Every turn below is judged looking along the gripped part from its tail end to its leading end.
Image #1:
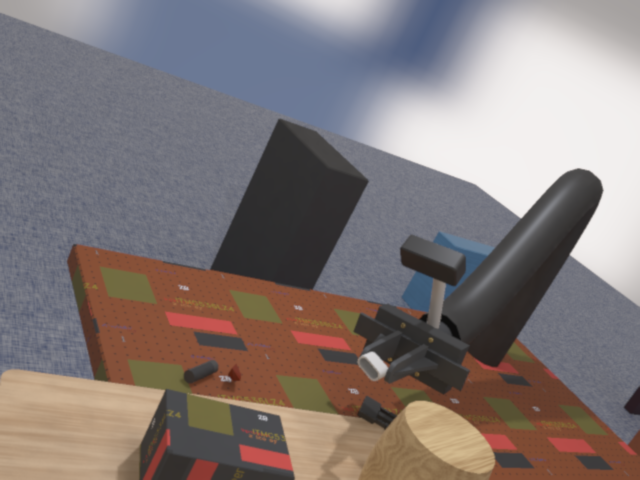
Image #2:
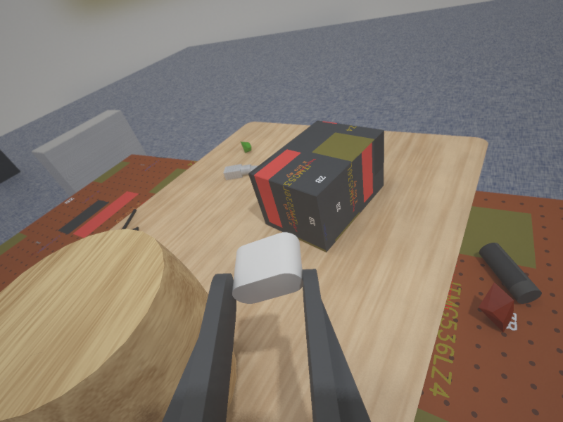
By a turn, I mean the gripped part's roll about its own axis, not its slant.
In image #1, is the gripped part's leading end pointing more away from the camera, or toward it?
Toward
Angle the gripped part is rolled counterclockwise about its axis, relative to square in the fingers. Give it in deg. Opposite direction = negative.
21
